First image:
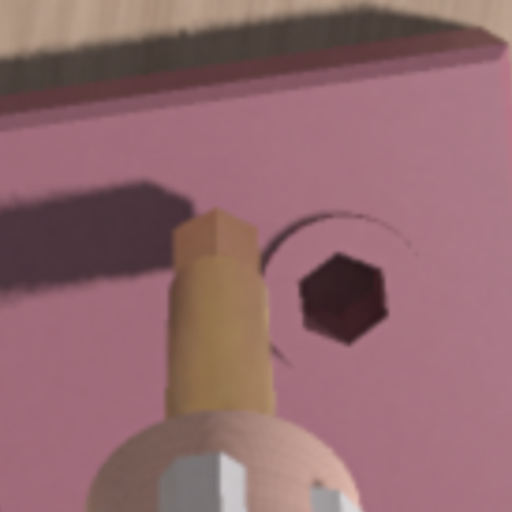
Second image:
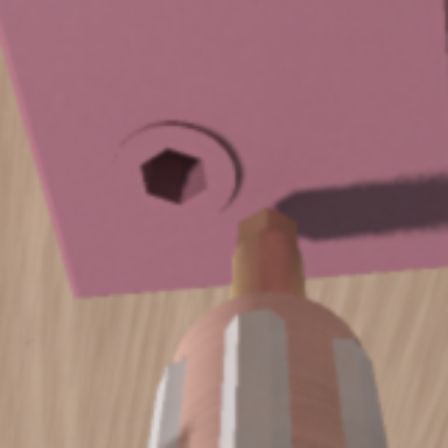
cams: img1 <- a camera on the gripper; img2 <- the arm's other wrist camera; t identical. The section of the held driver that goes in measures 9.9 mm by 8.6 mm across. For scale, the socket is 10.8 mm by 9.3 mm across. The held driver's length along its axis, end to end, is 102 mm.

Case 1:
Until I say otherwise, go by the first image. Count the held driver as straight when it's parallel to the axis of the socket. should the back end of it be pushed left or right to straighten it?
right
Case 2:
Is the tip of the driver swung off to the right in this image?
Yes.
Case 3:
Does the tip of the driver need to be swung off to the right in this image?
No.
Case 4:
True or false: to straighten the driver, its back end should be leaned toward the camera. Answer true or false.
true
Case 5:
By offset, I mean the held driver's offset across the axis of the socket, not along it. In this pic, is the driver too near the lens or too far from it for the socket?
Too near
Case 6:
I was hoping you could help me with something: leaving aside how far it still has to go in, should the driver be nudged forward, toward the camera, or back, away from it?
back
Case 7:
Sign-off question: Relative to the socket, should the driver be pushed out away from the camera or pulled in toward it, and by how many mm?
Out away from the camera, 10.9 mm
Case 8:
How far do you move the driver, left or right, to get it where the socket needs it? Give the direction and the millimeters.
11.3 mm right
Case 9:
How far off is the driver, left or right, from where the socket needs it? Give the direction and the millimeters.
11.3 mm left
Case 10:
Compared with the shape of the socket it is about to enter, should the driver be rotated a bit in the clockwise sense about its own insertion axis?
No
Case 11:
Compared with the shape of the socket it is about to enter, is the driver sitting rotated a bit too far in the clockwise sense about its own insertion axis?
Yes
